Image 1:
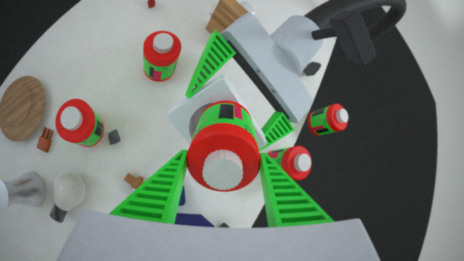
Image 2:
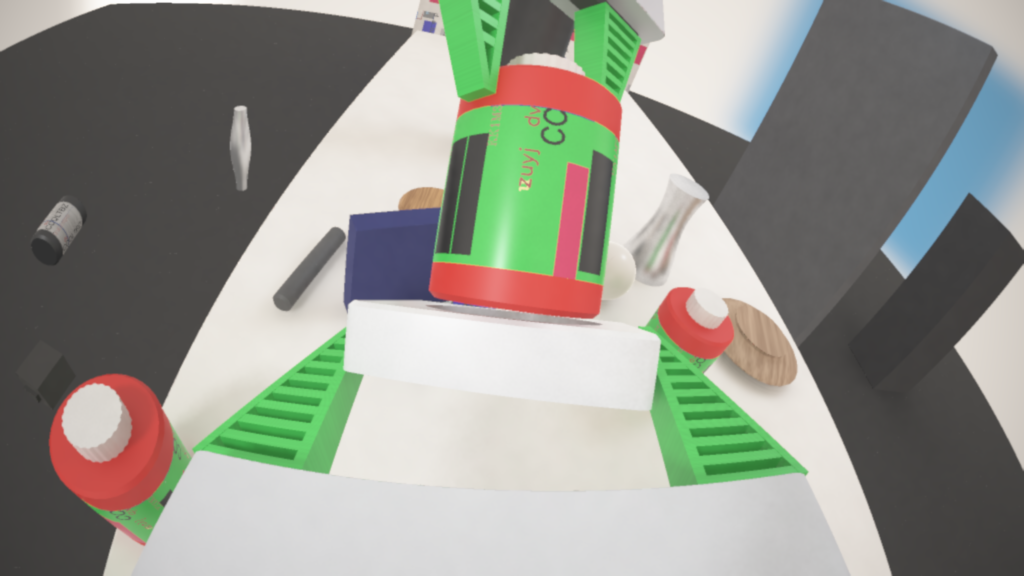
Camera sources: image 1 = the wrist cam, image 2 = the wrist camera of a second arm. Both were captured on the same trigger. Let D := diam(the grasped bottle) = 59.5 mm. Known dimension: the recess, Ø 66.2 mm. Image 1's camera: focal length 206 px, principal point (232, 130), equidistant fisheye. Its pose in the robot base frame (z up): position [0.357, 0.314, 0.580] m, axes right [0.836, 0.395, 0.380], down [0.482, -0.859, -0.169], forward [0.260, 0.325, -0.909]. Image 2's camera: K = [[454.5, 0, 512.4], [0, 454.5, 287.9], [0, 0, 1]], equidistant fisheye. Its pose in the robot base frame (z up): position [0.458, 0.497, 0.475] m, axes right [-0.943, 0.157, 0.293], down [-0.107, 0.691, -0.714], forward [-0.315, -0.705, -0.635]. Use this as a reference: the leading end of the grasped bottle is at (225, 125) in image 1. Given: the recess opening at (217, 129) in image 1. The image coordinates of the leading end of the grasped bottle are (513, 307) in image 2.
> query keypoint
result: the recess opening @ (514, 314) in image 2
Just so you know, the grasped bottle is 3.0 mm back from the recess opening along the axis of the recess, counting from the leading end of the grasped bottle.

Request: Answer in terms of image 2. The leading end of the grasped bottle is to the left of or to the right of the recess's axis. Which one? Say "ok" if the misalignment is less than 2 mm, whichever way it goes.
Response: ok

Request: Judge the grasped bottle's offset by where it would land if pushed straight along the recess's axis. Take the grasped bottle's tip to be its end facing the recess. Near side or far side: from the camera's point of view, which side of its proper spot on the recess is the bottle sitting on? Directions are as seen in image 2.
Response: Near side

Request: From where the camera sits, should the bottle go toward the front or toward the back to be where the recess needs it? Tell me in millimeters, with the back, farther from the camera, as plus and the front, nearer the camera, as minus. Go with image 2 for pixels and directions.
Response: +12.0 mm

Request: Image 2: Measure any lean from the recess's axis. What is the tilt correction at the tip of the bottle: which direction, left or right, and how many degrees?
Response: Right, 2°

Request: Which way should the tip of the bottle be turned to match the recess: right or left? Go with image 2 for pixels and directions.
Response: Right
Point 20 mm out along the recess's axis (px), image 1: (216, 138)
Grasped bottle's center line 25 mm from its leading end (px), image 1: (225, 135)
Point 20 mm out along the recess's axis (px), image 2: (519, 261)
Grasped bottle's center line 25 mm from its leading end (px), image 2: (523, 236)
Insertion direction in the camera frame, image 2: [-0.11, 0.99, -0.02]
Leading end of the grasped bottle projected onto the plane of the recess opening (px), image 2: (512, 315)
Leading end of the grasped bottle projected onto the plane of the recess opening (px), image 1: (225, 124)

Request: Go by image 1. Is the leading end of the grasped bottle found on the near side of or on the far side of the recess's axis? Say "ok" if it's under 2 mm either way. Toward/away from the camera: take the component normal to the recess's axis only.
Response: Near side

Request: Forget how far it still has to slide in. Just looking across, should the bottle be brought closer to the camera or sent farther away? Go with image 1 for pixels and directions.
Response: farther away

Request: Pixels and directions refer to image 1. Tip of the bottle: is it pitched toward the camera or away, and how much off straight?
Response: Away, 2°

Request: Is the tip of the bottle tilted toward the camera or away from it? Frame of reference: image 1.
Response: away
